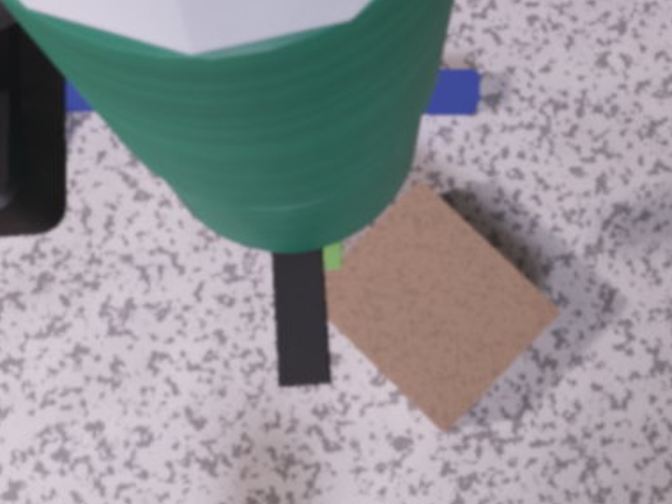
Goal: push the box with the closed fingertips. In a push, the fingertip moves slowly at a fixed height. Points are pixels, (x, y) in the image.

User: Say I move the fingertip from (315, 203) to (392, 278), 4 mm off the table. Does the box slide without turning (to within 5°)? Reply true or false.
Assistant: true
